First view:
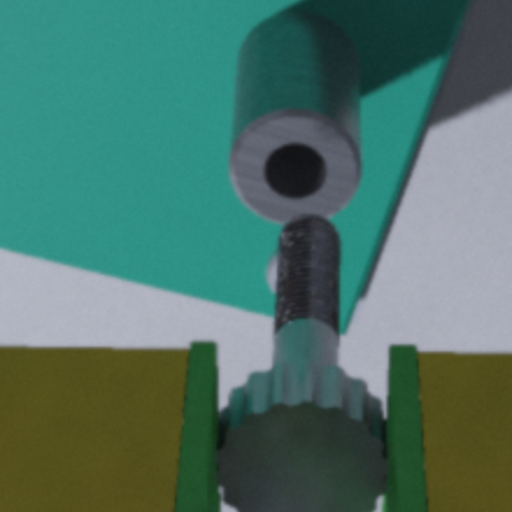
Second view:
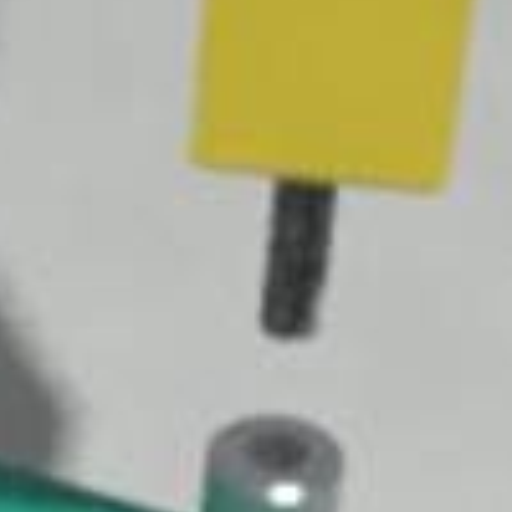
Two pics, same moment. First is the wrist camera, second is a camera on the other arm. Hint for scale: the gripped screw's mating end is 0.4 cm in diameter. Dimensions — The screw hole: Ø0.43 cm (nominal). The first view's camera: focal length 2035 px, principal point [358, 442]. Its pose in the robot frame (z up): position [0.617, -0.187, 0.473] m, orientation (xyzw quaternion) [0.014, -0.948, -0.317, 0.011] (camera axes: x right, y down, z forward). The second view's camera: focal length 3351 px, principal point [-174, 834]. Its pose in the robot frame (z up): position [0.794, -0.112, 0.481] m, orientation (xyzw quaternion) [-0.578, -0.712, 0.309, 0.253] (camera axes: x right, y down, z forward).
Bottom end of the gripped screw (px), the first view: [309, 238]
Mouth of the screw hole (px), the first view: [295, 171]
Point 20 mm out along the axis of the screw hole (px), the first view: [291, 338]
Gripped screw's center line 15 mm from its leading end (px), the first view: [305, 374]
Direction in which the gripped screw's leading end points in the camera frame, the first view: [0.00, -0.60, 0.80]
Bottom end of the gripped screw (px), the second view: [289, 326]
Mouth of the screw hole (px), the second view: [276, 451]
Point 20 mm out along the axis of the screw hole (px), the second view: [308, 181]
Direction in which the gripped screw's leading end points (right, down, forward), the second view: [0.00, 0.72, 0.69]
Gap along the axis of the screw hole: 9 mm
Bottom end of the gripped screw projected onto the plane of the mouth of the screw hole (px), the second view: [276, 442]
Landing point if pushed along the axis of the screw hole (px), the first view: [310, 169]
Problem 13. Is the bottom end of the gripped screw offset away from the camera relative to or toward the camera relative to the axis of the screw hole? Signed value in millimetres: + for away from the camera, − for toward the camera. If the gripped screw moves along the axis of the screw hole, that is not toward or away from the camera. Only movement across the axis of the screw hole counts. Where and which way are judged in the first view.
0
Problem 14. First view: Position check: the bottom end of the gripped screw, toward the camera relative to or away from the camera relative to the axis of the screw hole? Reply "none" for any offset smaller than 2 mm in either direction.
none
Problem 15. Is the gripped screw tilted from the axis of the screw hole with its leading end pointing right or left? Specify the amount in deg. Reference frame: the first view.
1° right
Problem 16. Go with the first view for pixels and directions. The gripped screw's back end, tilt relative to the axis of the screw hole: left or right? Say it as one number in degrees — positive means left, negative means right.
1
